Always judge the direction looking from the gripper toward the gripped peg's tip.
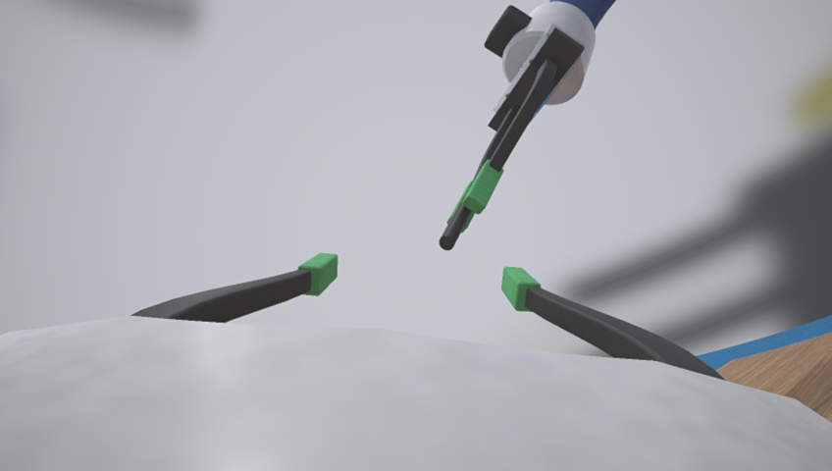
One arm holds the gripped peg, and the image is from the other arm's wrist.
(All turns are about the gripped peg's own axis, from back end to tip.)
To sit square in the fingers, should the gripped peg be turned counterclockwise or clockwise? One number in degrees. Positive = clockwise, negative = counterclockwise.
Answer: -10
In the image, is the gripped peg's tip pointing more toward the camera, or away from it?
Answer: toward
